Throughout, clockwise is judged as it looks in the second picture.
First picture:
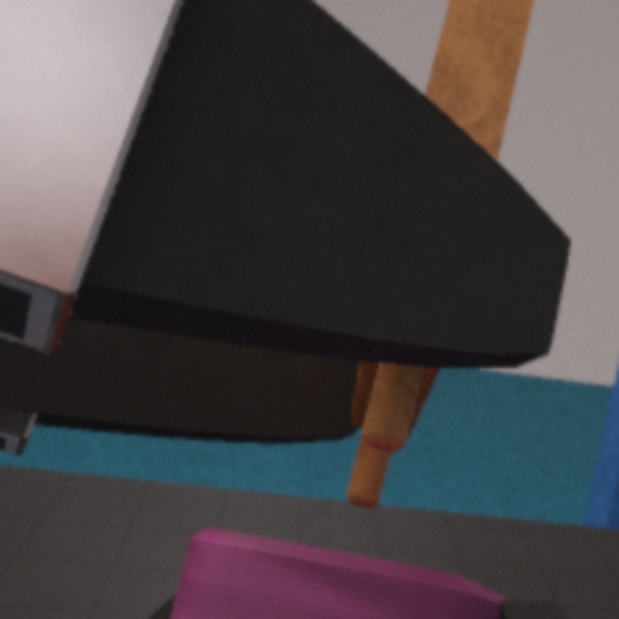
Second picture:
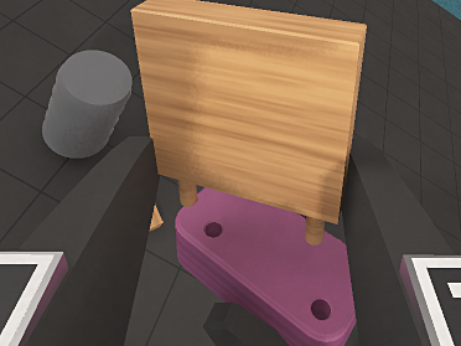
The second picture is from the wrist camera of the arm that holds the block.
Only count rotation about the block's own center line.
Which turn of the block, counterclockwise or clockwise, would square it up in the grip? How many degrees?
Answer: counterclockwise, 19°
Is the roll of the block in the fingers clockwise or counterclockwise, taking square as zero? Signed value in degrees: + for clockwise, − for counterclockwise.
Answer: 19
